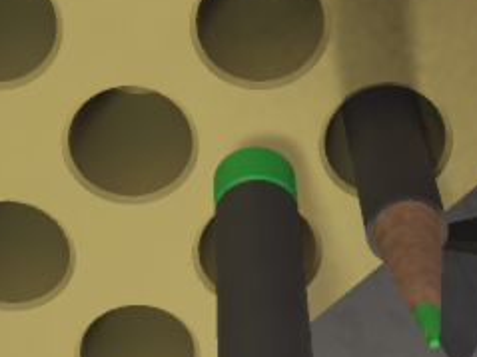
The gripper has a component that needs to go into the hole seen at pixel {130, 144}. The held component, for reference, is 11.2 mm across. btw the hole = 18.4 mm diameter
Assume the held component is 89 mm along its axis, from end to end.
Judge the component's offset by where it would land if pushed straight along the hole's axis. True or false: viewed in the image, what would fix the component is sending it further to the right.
False

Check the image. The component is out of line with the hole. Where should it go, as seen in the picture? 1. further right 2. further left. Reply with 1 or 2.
2

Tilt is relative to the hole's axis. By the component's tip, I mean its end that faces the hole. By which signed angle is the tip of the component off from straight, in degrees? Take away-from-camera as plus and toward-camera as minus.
-5°

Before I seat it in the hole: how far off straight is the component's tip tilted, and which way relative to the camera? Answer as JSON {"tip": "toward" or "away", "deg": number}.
{"tip": "toward", "deg": 5}

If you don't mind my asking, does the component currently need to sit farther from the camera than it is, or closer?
farther

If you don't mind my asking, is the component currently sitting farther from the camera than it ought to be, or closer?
closer
